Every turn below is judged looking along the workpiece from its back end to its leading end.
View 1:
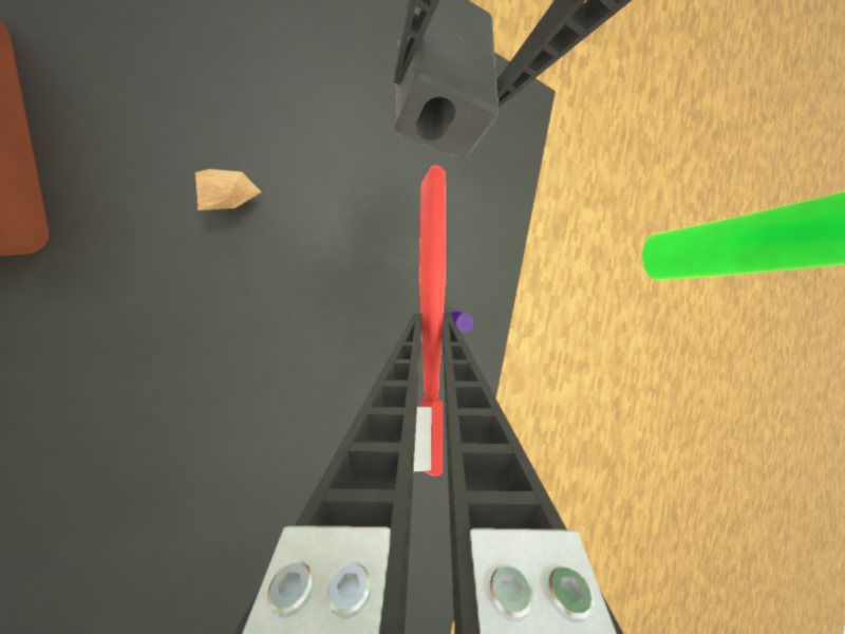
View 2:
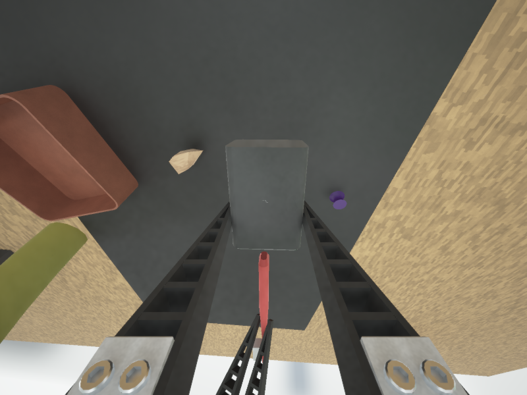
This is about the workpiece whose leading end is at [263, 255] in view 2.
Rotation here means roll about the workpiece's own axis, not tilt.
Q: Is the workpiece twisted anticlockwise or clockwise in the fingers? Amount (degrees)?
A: clockwise, 25 deg
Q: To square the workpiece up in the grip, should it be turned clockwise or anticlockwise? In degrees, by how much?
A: anticlockwise, 25 deg
